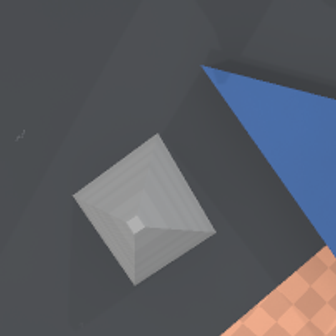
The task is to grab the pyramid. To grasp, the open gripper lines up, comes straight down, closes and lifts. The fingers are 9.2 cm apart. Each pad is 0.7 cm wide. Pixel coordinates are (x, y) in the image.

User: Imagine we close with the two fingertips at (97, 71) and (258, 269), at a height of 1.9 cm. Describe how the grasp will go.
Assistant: The fingers miss it, and close on air.
